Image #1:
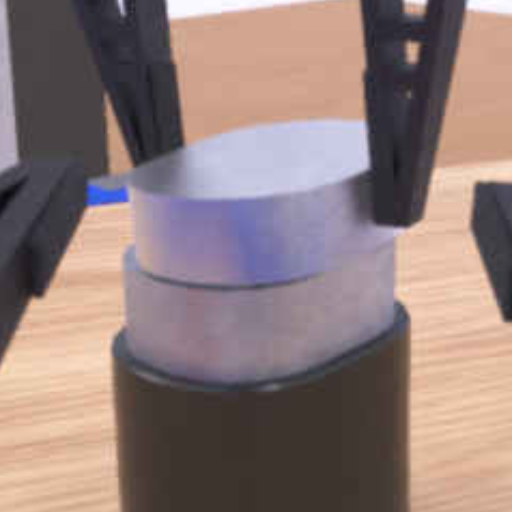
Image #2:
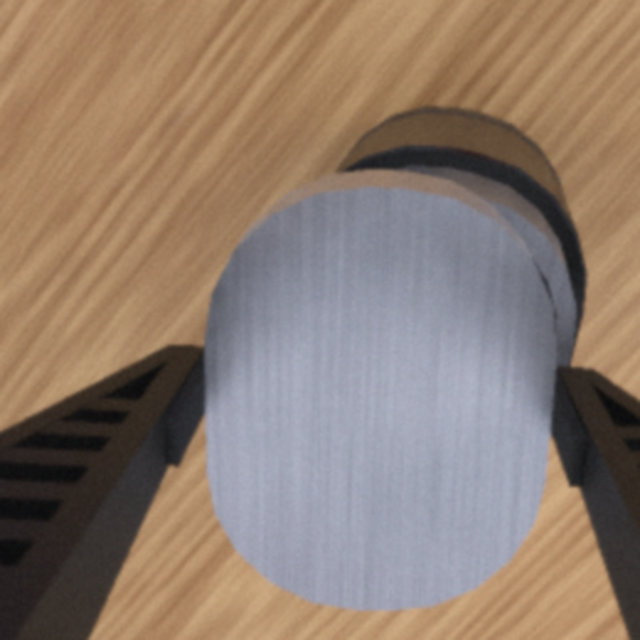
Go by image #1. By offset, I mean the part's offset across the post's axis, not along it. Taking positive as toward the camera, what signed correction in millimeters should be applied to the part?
-3.4 mm

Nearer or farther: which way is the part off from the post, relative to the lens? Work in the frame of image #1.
Nearer

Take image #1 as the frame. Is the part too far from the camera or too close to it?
Too close to the camera, by 3.4 mm.

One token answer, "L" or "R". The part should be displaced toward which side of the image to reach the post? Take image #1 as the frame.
L

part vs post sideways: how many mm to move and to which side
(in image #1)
4.0 mm, left

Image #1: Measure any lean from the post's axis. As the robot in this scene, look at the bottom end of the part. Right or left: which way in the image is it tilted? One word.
right

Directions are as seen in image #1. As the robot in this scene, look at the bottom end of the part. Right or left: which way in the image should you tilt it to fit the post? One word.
left

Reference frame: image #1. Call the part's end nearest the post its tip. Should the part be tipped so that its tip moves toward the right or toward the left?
Its tip should move toward the left.
